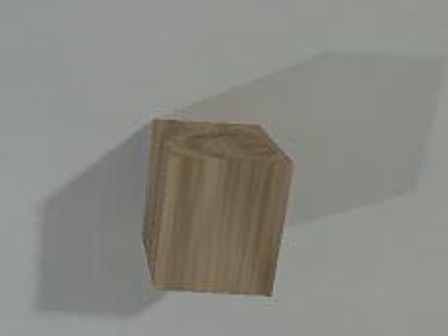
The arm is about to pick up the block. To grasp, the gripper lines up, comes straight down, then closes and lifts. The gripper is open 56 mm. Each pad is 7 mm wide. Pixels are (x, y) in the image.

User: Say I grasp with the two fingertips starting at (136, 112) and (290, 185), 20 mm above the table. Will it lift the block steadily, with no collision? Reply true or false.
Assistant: true
